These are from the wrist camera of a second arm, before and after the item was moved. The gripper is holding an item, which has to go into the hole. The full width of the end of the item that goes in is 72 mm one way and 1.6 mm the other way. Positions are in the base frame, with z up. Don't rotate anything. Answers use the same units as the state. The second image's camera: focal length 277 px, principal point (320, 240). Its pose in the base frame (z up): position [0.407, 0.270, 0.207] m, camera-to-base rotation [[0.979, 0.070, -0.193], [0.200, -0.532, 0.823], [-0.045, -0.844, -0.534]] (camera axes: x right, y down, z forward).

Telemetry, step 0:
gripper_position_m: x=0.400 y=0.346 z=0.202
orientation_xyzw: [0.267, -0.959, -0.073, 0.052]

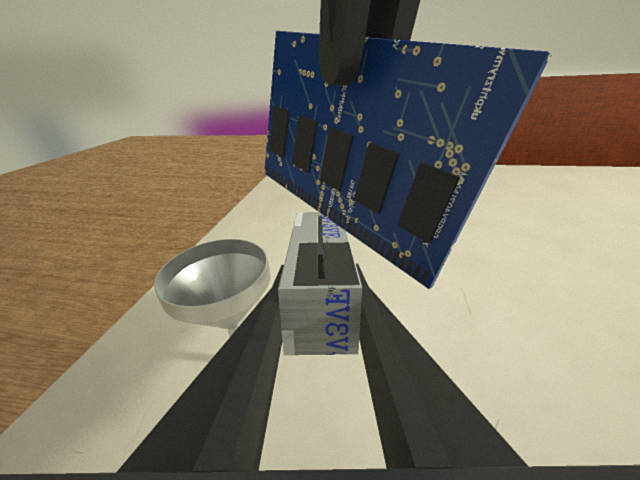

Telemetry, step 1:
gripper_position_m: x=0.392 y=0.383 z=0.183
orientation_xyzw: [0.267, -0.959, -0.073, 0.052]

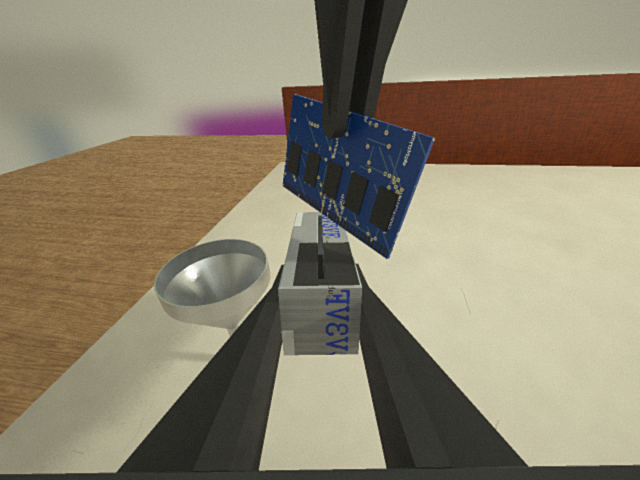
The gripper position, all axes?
x=0.392 y=0.383 z=0.183
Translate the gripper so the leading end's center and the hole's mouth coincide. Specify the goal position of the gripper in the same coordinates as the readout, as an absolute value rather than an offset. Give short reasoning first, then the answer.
Now at x=0.392 y=0.383 z=0.183
Move by x=-0.003 y=-0.002 z=-0.011
x: 0.392 - 0.003 = 0.389
y: 0.383 - 0.002 = 0.381
z: 0.183 - 0.011 = 0.172
Answer: x=0.389 y=0.381 z=0.172
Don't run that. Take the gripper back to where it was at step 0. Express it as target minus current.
x=0.008 y=-0.037 z=0.019
